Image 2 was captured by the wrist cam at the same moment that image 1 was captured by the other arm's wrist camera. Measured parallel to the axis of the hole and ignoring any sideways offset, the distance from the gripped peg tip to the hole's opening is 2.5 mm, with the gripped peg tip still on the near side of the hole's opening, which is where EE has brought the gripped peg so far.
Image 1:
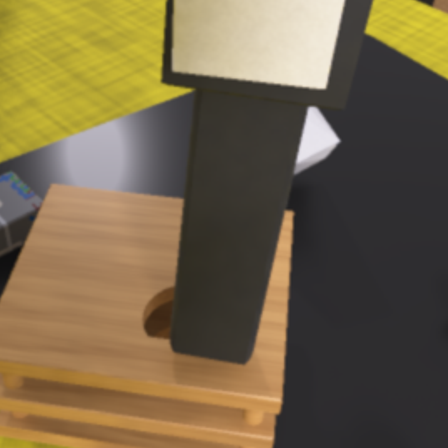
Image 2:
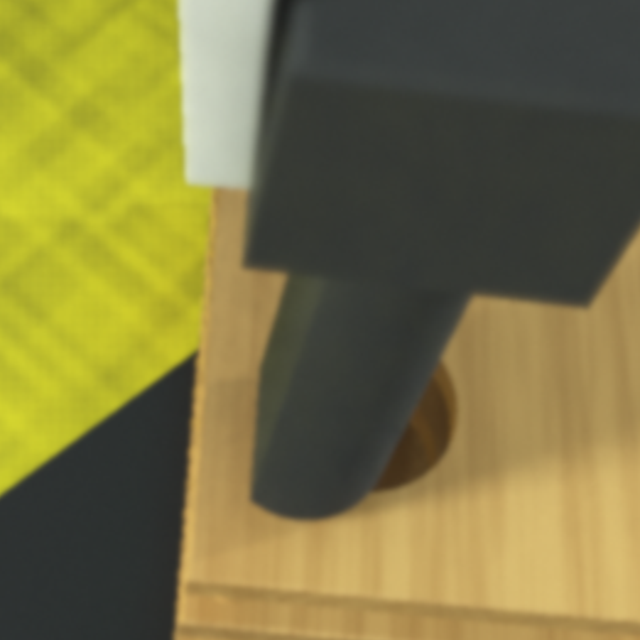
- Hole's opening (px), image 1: (189, 319)
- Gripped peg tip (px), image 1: (212, 339)
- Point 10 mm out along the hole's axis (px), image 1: (190, 291)
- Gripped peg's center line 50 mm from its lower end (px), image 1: (239, 171)
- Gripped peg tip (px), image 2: (302, 437)
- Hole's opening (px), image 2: (363, 401)
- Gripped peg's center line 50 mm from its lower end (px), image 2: (371, 260)
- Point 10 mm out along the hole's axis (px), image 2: (374, 367)
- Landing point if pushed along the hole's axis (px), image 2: (300, 446)
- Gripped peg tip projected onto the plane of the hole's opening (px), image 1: (211, 346)
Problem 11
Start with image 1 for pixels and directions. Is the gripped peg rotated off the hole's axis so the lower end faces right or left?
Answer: Left
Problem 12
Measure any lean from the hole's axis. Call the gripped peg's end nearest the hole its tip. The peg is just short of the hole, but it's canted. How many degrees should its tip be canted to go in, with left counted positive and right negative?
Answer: -3°
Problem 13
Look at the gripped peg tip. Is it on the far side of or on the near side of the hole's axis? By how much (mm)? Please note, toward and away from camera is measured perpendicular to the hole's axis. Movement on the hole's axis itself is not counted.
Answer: Near side, 7.9 mm
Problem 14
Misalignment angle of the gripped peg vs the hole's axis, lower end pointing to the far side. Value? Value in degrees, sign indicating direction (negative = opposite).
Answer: -2
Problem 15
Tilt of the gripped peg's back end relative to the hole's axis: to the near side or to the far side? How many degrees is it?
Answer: Far side, 2°
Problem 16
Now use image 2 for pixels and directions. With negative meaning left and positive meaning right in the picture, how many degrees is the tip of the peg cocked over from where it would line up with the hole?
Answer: -2°
